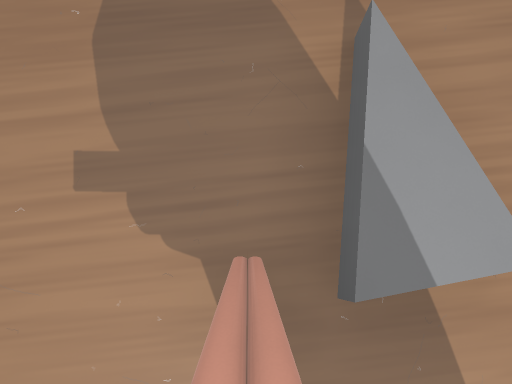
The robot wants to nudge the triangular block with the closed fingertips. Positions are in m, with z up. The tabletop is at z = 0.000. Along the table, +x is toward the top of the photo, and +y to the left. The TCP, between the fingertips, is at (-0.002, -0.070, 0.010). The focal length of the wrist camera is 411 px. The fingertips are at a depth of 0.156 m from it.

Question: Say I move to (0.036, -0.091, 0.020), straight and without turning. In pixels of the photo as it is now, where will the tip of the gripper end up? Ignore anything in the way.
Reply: (302, 169)

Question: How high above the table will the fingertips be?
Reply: 0.020 m

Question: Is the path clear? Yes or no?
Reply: Yes

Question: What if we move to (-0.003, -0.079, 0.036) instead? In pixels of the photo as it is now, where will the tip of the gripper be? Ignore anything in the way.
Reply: (275, 273)

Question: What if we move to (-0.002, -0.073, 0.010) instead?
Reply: (254, 273)

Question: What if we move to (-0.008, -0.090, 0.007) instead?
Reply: (299, 287)

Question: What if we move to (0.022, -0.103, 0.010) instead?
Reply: (329, 209)
